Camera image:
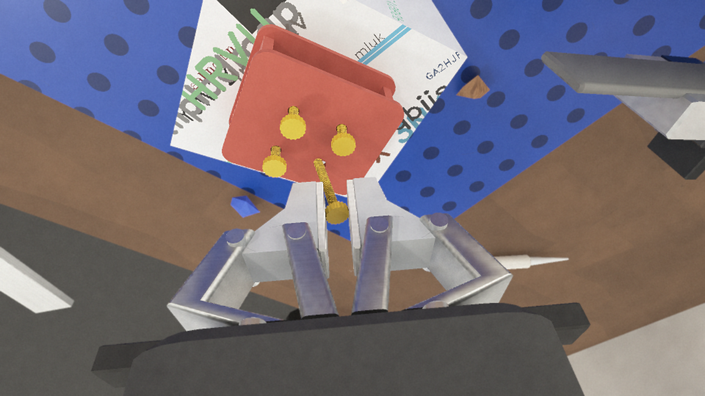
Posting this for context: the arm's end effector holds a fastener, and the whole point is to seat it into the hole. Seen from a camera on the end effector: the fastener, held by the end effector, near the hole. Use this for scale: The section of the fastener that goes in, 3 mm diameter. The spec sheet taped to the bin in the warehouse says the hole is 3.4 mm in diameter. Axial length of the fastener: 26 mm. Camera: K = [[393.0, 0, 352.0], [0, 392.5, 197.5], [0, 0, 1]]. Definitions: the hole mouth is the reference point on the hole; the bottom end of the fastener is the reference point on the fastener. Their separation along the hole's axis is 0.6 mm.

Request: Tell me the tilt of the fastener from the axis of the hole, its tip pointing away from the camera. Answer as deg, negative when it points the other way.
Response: 1
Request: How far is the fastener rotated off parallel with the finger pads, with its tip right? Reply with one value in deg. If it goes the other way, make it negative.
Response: -12
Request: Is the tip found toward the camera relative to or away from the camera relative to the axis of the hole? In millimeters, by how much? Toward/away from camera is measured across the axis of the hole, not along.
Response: 1.7 mm toward
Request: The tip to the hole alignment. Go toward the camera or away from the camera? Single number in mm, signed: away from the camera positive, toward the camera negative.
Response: 1.7
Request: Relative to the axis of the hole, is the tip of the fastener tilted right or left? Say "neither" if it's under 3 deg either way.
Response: left
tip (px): (317, 161)
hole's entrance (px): (321, 164)
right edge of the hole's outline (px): (326, 164)
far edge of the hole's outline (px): (321, 168)
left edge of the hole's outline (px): (316, 164)
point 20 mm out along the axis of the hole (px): (323, 207)
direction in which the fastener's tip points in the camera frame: [-0.29, -0.67, 0.68]
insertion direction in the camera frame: [-0.08, -0.71, 0.70]
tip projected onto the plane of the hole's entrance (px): (317, 160)
